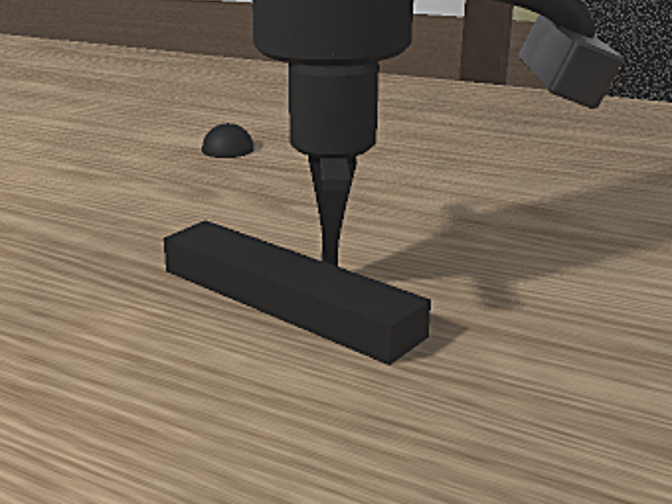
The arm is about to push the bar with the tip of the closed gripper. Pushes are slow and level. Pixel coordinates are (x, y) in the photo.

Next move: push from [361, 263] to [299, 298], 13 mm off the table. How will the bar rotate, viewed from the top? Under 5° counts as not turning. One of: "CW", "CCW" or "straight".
CW
